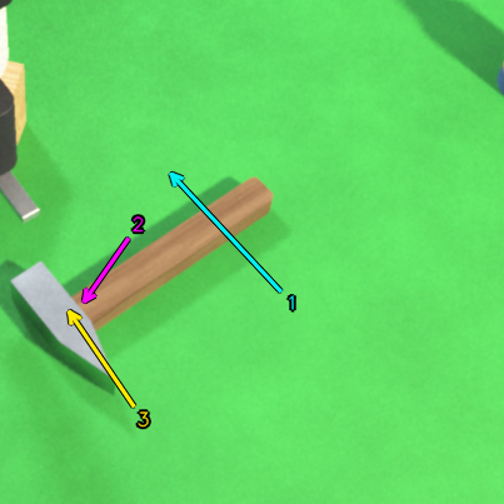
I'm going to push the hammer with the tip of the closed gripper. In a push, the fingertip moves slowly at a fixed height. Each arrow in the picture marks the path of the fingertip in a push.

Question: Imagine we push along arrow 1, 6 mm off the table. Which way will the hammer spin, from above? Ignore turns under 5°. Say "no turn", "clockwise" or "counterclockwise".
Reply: counterclockwise
